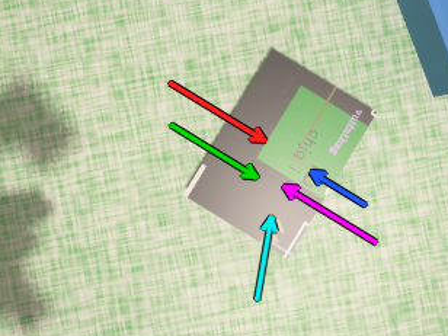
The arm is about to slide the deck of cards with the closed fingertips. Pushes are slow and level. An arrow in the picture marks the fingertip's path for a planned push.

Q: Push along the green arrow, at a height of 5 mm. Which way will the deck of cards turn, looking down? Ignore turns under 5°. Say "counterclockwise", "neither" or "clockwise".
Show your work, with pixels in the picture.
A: The push goes from (171, 125) to (256, 176).
In the picture, it goes mostly right.
The center of mass is at (280, 152).
The push's line passes below the center of mass.
Pushing right, below the center of mass, turns it counterclockwise.
Answer: counterclockwise
